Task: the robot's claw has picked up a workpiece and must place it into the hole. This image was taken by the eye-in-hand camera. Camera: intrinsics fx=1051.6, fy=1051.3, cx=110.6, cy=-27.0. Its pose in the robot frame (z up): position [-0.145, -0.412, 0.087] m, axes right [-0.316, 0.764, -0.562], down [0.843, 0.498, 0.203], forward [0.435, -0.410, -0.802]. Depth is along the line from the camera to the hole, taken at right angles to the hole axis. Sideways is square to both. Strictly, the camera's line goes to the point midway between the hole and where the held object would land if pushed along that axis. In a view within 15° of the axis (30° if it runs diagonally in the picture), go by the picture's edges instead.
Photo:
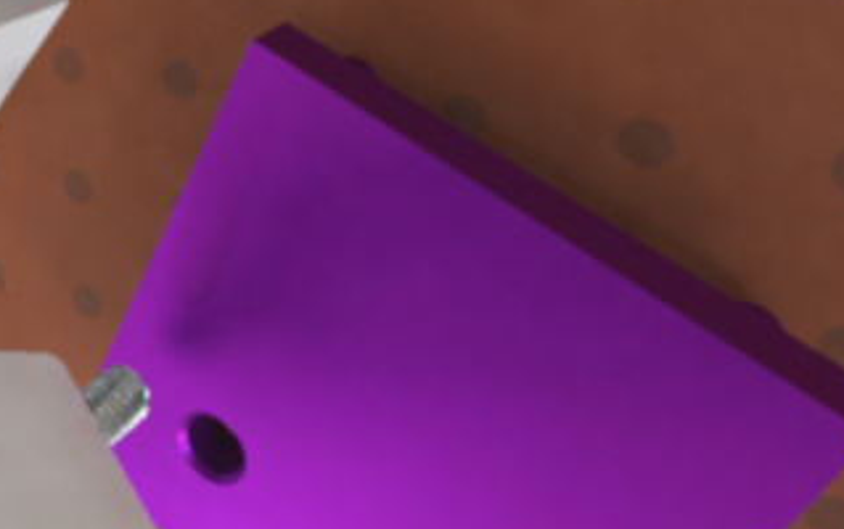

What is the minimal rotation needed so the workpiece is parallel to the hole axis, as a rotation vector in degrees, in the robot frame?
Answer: [-3, -1, 0]

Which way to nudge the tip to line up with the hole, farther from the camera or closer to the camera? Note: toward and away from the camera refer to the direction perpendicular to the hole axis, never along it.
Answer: farther

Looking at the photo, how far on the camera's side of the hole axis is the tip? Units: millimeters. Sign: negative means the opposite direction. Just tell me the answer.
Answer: 2.0

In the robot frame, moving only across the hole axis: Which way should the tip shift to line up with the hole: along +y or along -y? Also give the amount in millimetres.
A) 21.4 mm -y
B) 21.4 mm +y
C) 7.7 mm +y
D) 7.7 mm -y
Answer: C

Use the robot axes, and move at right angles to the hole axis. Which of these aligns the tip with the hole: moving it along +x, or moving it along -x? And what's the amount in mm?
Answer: +x, 3.6 mm

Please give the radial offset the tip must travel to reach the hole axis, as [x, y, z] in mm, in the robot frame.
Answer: [3.6, 7.7, 0.0]
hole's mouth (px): (211, 448)

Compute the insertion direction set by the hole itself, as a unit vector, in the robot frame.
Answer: [0.00, 0.00, -1.00]
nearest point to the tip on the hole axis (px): (184, 480)
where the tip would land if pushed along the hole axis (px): (156, 363)
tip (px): (127, 390)
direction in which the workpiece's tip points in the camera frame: [0.61, -0.19, 0.77]
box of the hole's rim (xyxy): [183, 418, 240, 479]

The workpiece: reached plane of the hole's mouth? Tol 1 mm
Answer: no
